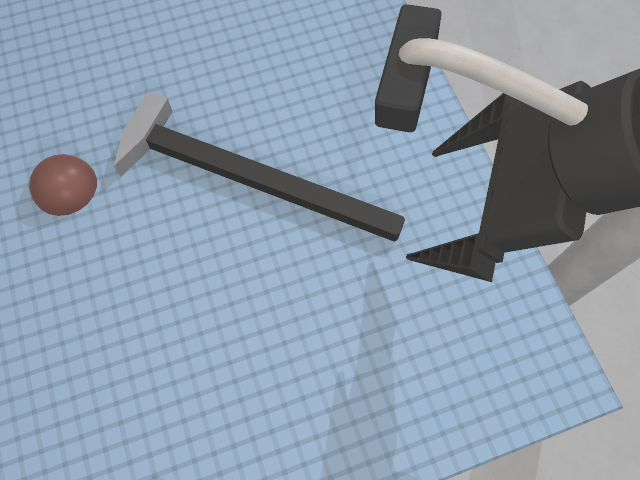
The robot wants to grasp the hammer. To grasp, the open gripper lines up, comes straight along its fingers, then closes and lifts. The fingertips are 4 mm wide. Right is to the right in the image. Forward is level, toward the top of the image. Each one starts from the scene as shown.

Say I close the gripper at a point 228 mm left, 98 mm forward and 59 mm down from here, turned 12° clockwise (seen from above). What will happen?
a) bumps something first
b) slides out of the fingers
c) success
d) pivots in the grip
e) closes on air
c

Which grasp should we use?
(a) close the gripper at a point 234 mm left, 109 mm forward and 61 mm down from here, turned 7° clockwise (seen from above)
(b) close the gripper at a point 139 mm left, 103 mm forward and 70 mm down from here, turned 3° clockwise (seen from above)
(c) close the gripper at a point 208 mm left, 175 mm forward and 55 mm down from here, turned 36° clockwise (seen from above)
(a)

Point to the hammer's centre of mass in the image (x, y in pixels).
(164, 137)
